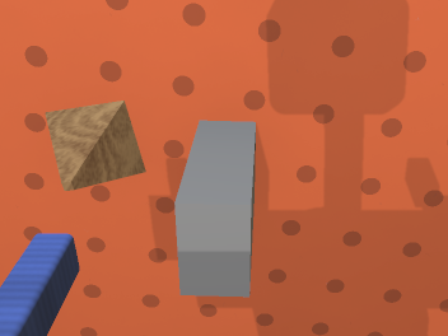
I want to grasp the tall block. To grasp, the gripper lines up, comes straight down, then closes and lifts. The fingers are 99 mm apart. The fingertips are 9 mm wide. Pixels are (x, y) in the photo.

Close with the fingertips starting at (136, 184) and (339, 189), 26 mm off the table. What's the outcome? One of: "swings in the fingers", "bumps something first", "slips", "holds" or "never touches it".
holds
